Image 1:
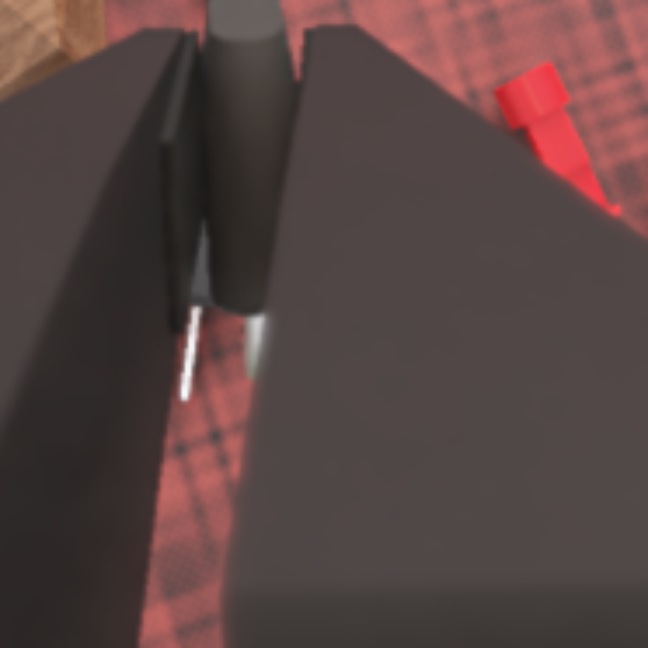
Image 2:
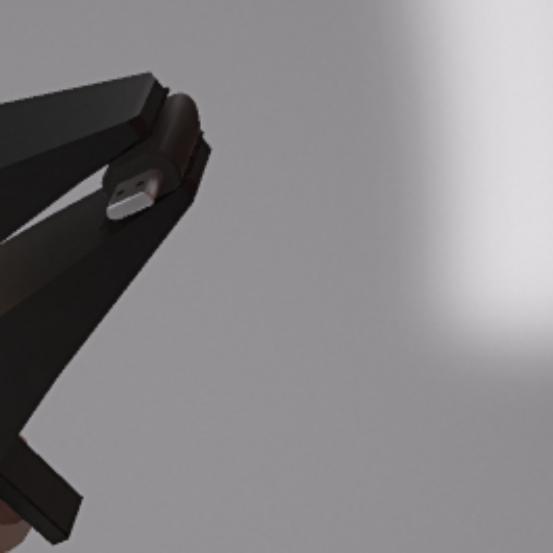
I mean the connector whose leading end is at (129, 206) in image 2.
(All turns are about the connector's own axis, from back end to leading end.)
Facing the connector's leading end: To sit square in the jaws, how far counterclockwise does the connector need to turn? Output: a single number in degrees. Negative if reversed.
+7
